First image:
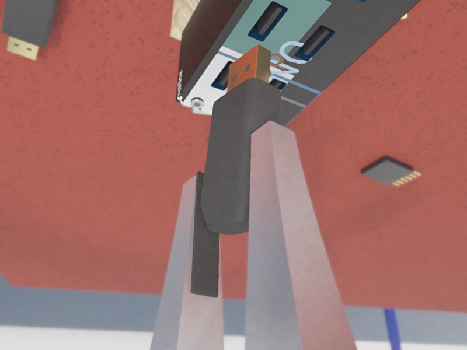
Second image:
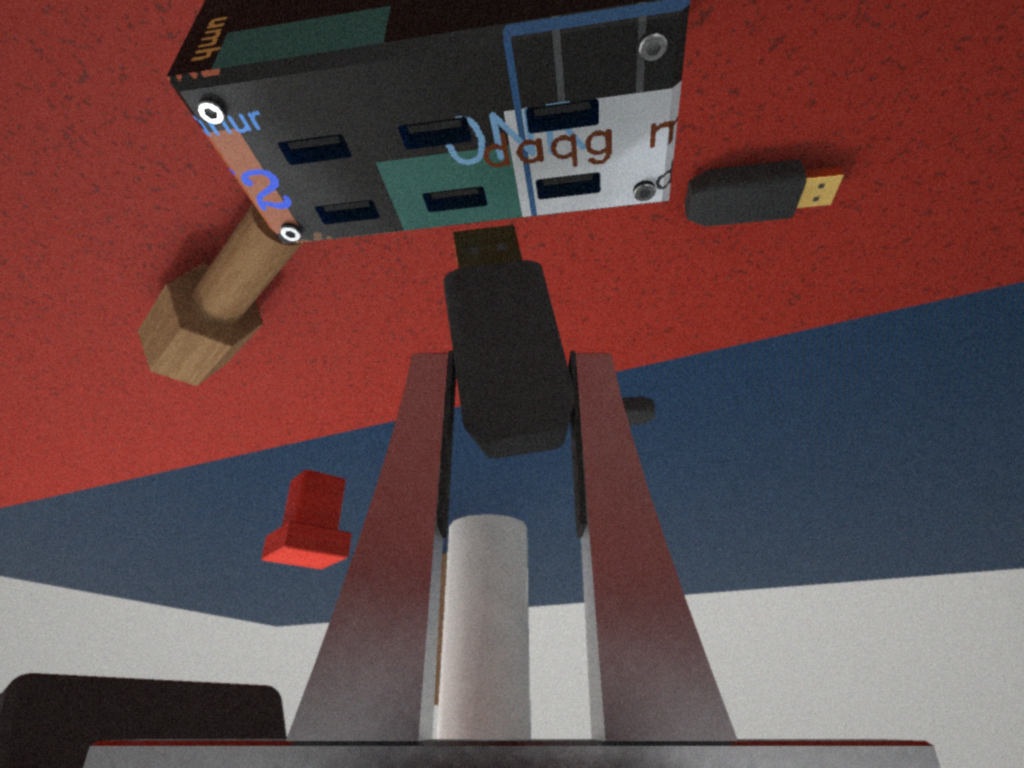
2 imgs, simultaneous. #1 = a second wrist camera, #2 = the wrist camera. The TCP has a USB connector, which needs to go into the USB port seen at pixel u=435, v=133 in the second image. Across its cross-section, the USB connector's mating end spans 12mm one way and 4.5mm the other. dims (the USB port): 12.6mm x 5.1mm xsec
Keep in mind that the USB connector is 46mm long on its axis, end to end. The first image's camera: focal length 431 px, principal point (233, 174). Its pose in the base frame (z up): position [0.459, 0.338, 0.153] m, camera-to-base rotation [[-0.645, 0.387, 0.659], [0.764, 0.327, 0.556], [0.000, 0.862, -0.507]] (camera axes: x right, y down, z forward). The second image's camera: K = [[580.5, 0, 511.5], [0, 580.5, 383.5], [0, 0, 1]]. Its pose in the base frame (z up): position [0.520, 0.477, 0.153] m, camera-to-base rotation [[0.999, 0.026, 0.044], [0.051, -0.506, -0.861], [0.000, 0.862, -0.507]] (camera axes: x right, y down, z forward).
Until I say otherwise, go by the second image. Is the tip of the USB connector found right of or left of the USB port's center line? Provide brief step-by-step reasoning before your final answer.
Tip at (484, 235), USB port at (435, 133)
Gap along the axis ≈ 8.7 mm
Pushed straight in, it lands at (485, 204)
Its miss has a component of 53.9 px right
Scale that way ≈ 5.25 px/mm
Offset = 53.9 / 5.25 = 10.3 mm
Answer: right
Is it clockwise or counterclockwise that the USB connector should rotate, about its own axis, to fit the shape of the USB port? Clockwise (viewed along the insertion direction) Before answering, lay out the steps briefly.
Across its tip, its midline runs from (453, 239) to (514, 232)
Matched to the USB port, that would run from (454, 242) to (513, 228)
So it's rolled about 9° clockwise
Answer: counterclockwise
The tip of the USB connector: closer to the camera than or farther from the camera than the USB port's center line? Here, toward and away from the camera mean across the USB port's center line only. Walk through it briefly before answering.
The second image: tip at (484, 235), USB port at (435, 133)
The first image: tip at (249, 58), USB port at (314, 44)
Let g be the gap along the axis, d the offset away from the second image's camera, and s the offset to the right in the second image
s ≈ 10.3 mm
In the second image it looks 16.8 mm out along the axis: 0.6 g + 0.8 d - 0.06 s = 16.8
In the first image it looks 0.4 mm out along the axis: 0.69 g - 0.62 d + 0.37 s = 0.4
Solving: g = 8.7 mm, d = 15.2 mm
Answer: farther
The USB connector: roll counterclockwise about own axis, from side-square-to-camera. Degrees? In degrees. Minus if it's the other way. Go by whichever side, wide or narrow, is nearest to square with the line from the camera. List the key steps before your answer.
Across its tip, its midline runs from (453, 239) to (514, 232)
Square to the camera, that would run from (454, 241) to (514, 229)
So it's rolled about 6° clockwise
Answer: -6
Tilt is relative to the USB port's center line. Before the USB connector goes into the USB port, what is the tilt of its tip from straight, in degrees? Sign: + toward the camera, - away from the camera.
-2°
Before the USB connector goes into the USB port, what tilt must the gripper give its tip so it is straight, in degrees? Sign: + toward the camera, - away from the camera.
+2°
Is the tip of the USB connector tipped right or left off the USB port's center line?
left
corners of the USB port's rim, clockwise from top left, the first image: (321, 24), (336, 31), (307, 61), (293, 55)
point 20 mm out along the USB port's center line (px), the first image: (321, 100)
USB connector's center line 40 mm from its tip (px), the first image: (236, 203)
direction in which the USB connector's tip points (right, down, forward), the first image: [0.09, -0.92, 0.38]
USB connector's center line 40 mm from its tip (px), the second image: (519, 412)
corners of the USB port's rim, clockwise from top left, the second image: (397, 125), (466, 116), (472, 141), (405, 150)
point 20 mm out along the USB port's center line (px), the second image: (427, 213)
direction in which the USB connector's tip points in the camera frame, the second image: [-0.17, -0.84, 0.51]
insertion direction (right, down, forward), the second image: [0.00, -0.86, 0.51]
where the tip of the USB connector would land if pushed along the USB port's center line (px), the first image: (249, 34)
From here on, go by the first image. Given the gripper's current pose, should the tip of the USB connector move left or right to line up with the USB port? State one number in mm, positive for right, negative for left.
17.3
